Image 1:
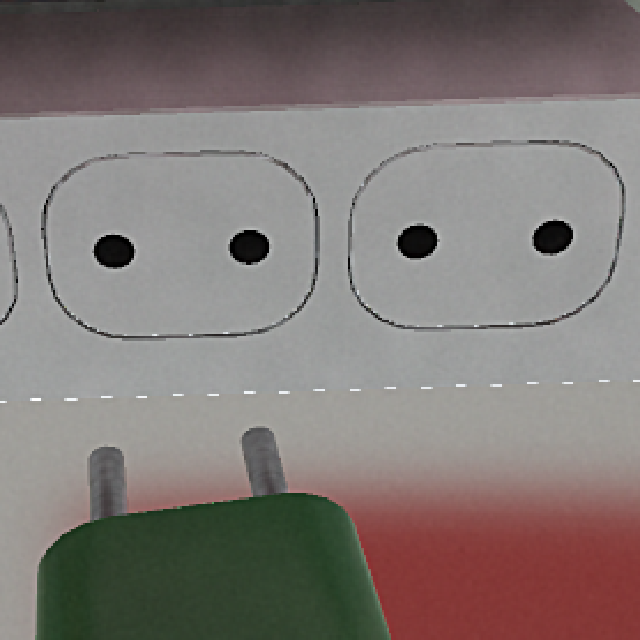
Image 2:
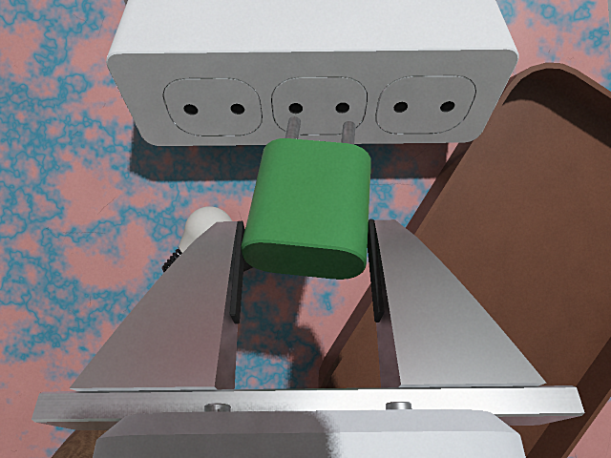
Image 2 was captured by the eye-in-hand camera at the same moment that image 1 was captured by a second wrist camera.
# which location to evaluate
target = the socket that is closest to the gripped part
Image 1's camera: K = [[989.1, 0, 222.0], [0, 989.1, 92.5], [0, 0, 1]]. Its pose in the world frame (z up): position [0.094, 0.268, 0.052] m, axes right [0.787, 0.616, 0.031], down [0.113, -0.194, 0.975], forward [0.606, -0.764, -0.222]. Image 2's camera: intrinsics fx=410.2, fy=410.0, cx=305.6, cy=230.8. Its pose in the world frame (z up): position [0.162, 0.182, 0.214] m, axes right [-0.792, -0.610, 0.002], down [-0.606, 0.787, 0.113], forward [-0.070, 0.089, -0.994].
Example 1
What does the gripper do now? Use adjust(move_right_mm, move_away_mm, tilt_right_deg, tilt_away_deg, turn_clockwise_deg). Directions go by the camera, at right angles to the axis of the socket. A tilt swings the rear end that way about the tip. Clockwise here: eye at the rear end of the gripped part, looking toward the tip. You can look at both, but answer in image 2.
adjust(-0.9, 14.3, 7, 1, 0)
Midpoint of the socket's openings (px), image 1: (181, 249)
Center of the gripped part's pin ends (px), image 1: (182, 446)
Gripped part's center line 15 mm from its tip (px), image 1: (196, 545)
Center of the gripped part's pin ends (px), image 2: (322, 122)
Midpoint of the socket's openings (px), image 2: (319, 108)
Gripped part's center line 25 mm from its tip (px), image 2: (314, 178)
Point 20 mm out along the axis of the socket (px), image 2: (320, 145)
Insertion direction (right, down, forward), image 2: [-0.01, -0.86, 0.51]
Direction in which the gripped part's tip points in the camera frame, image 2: [0.12, -0.85, 0.52]
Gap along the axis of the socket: 2.26 cm
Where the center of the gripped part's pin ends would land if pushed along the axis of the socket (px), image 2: (320, 78)
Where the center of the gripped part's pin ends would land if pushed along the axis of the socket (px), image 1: (185, 332)
